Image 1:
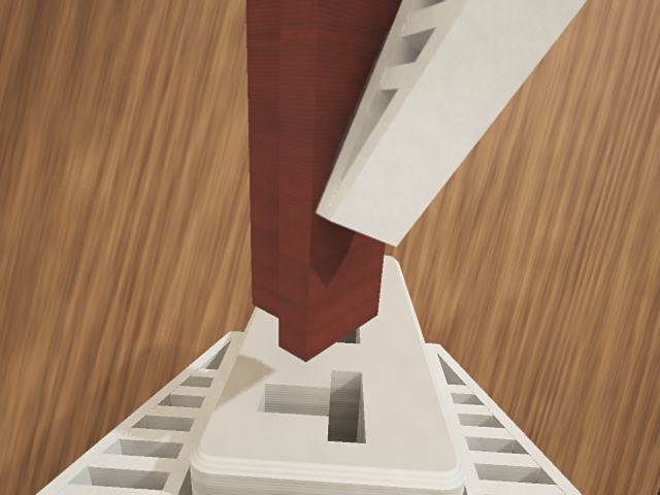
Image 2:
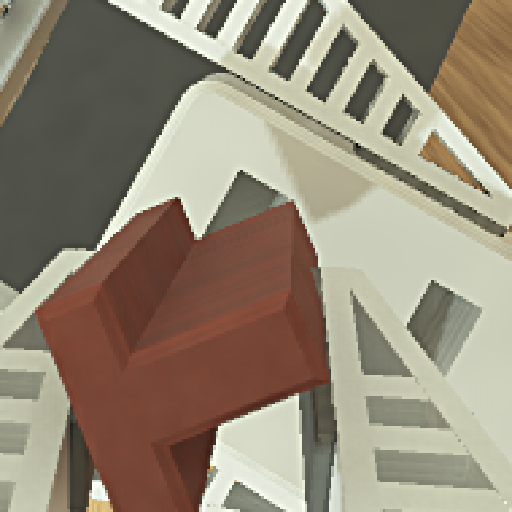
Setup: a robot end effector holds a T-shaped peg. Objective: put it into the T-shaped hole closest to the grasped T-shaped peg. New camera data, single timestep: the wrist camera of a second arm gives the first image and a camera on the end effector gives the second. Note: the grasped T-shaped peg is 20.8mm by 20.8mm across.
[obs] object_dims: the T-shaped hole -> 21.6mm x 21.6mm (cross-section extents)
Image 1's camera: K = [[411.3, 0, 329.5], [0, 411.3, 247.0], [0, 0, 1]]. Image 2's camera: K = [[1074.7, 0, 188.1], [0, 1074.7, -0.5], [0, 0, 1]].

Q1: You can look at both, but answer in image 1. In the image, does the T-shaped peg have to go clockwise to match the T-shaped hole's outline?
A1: No.
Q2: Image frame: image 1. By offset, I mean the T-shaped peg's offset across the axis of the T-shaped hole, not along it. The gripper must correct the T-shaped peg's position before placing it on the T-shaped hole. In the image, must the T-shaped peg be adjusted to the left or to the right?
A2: To the right
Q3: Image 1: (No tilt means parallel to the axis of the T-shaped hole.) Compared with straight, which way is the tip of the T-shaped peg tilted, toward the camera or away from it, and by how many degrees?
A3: Away from the camera, 2°
